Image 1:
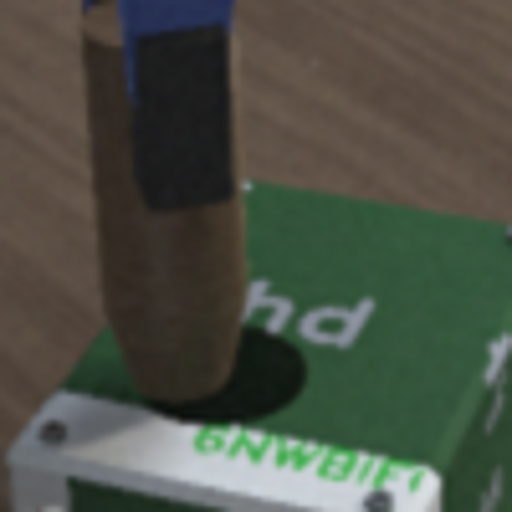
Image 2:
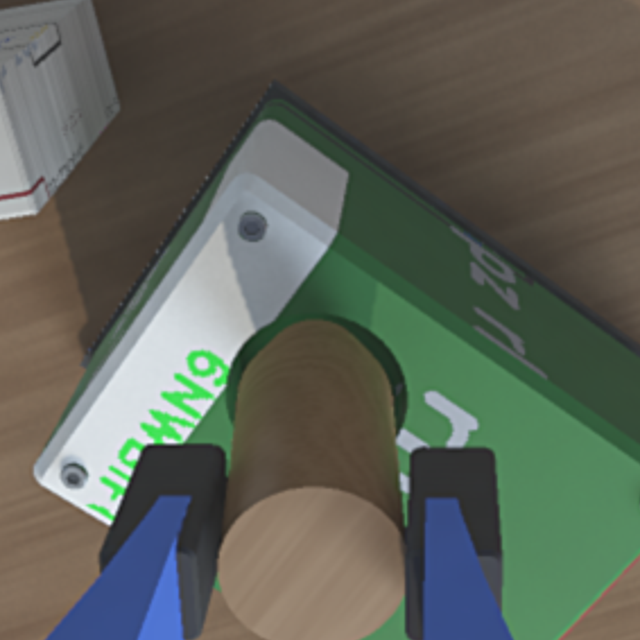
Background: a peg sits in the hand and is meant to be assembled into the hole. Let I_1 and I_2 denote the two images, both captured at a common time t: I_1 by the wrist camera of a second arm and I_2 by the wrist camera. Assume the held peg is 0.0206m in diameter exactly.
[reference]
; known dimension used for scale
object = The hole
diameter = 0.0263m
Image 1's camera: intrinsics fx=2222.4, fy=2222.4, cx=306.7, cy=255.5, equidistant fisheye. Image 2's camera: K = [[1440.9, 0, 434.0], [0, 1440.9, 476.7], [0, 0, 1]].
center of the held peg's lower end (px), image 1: (180, 375)
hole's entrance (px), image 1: (216, 372)
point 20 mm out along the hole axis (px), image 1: (212, 254)
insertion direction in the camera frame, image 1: [0.01, 0.85, 0.53]
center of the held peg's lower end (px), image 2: (315, 365)
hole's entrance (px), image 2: (316, 398)
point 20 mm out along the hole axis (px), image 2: (305, 462)
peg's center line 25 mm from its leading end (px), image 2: (314, 446)
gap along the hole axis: 0.7 mm
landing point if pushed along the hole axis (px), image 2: (315, 363)
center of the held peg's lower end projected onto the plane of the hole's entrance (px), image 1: (180, 379)
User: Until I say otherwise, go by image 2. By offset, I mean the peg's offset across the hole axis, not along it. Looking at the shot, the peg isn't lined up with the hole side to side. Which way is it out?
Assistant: Left
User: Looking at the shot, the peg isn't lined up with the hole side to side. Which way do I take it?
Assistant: Right
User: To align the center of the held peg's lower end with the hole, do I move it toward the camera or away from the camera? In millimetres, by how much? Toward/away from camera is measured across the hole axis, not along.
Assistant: away, 5.3 mm
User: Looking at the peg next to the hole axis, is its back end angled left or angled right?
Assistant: right
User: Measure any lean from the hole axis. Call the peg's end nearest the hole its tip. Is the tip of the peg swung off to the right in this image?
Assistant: No.
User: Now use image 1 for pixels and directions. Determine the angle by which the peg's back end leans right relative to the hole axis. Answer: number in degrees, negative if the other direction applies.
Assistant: -0.8
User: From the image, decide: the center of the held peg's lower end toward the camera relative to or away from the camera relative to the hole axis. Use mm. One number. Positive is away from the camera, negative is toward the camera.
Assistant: -1.2
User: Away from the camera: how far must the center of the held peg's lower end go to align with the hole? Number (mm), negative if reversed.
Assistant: +1.2
